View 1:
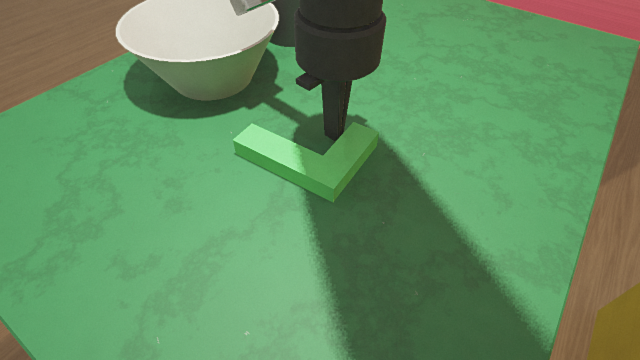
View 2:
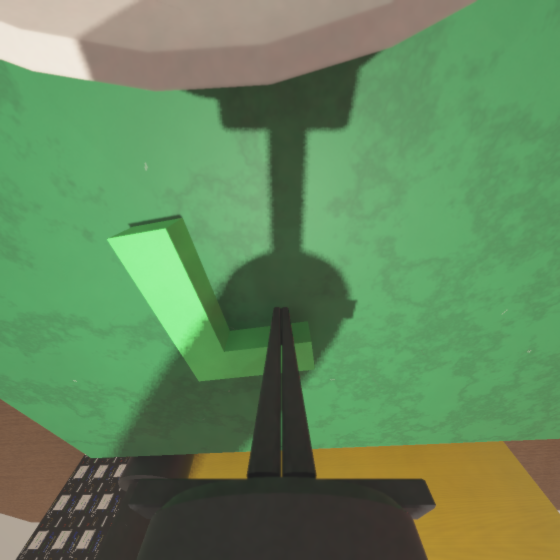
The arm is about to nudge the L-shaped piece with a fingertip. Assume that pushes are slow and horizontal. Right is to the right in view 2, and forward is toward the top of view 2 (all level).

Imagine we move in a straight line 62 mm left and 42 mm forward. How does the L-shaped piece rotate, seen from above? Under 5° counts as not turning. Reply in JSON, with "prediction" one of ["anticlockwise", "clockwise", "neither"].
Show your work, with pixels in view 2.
The push goes from (281, 316) to (170, 258).
In view 2, it goes mostly left.
The center of mass is at (221, 327). Projected to the push's height, it's at (223, 322).
The push's line passes above the center of mass.
Pushing left, above the center of mass, turns it counterclockwise.
Answer: {"prediction": "anticlockwise"}

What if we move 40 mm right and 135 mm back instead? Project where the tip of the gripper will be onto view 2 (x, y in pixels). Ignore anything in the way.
(320, 417)

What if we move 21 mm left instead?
(249, 316)
